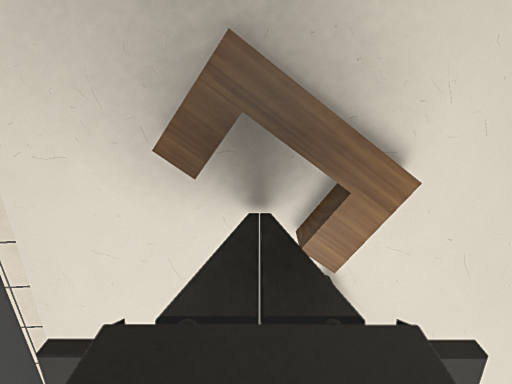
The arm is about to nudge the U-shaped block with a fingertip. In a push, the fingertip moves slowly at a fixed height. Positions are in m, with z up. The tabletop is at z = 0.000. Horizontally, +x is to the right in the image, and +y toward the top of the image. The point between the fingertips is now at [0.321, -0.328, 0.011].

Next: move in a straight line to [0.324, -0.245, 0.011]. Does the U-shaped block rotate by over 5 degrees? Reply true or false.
true

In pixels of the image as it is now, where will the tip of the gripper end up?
[267, 53]

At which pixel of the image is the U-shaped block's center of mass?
[295, 151]

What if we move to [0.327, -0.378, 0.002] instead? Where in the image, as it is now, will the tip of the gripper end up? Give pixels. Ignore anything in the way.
[269, 286]
